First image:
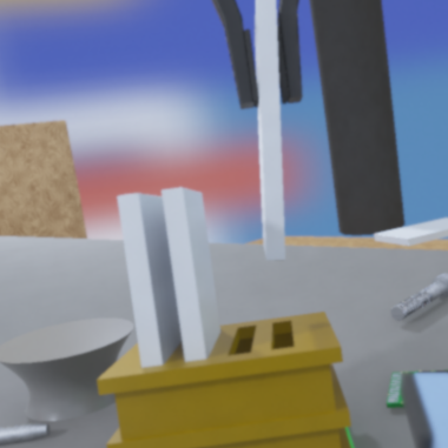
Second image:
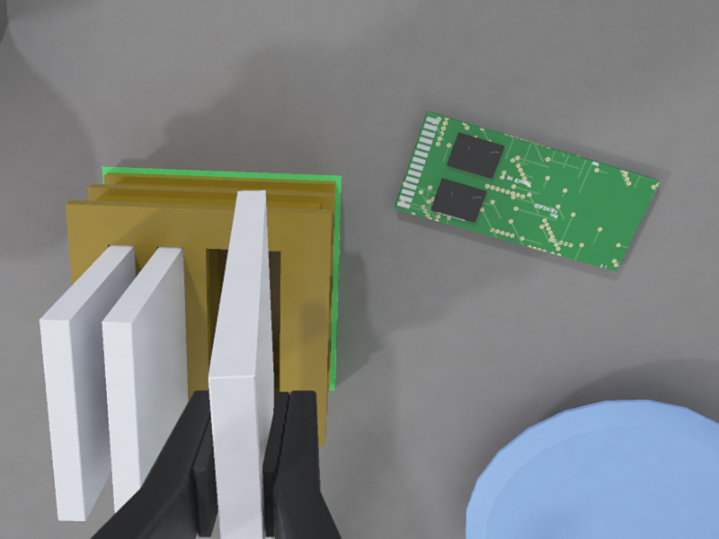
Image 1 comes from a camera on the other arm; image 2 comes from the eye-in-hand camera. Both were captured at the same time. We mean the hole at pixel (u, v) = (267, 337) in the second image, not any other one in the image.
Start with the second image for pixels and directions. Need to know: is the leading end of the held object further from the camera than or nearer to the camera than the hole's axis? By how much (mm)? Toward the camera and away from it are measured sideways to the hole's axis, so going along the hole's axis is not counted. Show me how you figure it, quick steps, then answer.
The second image: leading end at (256, 290), hole at (267, 337)
The first image: leading end at (273, 252), hole at (282, 333)
Let g be the gap along the axis, d the offset away from the second image's camera, and s the offset to the right in the second image
s ≈ -5.6 mm
In the second image it looks -9.5 mm out along the axis: 0.41 g + 0.91 d + 0.03 s = -9.5
In the first image it looks 27.8 mm out along the axis: 0.98 g - 0.17 d - 0.05 s = 27.8
Solving: g = 24.4 mm, d = -21.2 mm
=> nearer, 21.2 mm

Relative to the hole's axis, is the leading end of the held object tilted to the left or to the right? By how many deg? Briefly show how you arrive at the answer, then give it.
Leading end at (256, 290)
50 mm back along its center line: (249, 410)
If it were straight, that would be at (220, 395)
The difference has a component of 31.4 px to the right
At about 6.01 px/mm, that's 31.4 / 6.01 = 5.2 mm
Its back end leans asin(5.2 / 50) = 6° that way, so its leading end points to the left
=> left, 6°

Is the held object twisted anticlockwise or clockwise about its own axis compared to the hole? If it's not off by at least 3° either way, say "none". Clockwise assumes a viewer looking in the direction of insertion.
none

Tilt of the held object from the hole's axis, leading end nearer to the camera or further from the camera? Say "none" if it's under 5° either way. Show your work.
If it were straight, the held object would be seen about 22° from end-on
It's seen about 24° from end-on
Its back end leans 24 - 22 = 2° further from the camera, so its leading end points nearer to the camera
=> none

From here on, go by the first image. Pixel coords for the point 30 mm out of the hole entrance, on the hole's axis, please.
(269, 238)

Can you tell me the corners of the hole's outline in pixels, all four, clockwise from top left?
(272, 322), (291, 320), (294, 346), (271, 350)

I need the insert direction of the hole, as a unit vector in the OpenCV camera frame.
[0.13, 0.99, 0.04]

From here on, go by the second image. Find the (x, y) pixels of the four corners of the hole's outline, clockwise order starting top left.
(254, 250), (280, 251), (279, 418), (254, 417)

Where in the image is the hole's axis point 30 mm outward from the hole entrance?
(252, 391)

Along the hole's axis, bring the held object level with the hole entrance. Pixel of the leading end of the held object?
(268, 256)

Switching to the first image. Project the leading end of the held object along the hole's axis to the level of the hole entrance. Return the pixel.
(282, 322)

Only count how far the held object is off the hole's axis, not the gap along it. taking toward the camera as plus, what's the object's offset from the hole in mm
-22.0 mm

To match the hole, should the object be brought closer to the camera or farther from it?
Closer
